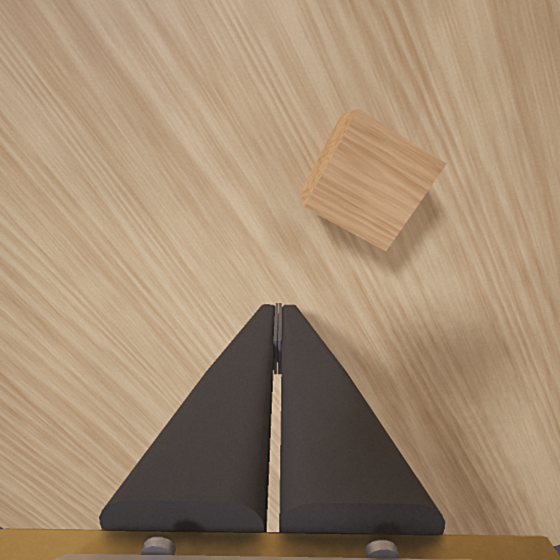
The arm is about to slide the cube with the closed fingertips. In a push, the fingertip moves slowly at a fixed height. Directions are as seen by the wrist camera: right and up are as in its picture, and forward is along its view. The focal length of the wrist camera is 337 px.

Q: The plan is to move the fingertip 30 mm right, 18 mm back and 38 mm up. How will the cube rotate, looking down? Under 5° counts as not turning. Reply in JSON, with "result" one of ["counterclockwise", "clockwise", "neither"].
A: {"result": "counterclockwise"}
